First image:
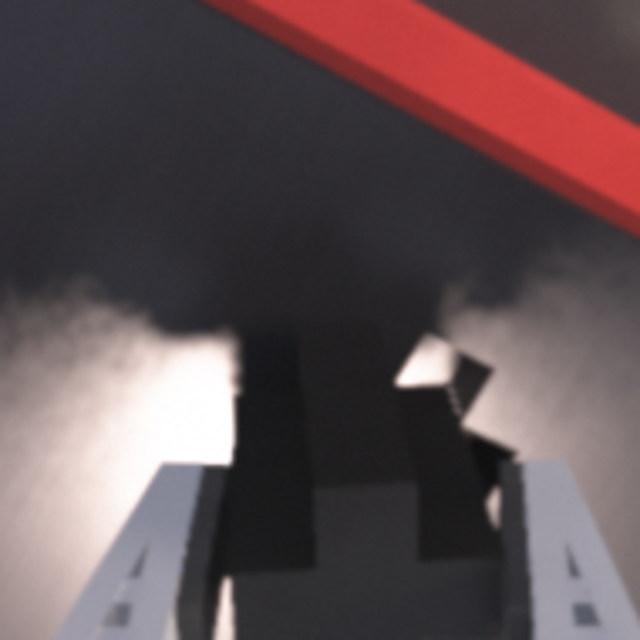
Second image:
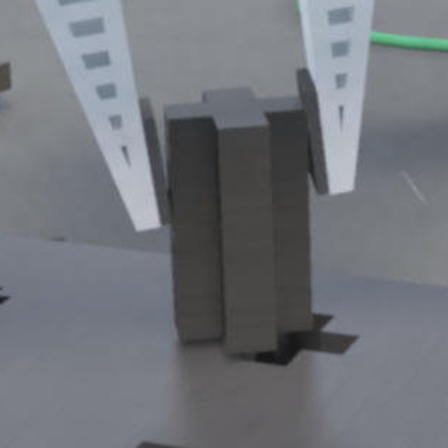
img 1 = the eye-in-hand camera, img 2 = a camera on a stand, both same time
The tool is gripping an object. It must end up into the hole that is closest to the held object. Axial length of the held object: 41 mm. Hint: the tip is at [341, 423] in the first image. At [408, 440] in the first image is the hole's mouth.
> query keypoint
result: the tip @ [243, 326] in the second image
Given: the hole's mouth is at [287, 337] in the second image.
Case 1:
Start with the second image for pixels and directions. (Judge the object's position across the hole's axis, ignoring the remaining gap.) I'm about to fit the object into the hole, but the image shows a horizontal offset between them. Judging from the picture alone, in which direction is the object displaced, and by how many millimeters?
Left, 8 mm.
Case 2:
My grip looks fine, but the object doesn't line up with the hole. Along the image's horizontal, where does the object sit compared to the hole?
To the left of it.
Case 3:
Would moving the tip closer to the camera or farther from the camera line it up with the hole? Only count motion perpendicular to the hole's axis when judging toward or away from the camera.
Closer
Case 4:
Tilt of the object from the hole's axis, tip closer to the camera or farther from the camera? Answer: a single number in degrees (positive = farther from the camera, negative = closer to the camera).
0
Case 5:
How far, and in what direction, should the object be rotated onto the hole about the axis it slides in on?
31 degrees clockwise
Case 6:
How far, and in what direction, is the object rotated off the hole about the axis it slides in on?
31 degrees counterclockwise
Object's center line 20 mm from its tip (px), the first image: [353, 502]
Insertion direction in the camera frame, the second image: [0.02, 0.95, 0.32]
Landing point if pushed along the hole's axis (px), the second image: [243, 334]
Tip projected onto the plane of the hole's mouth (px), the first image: [340, 418]
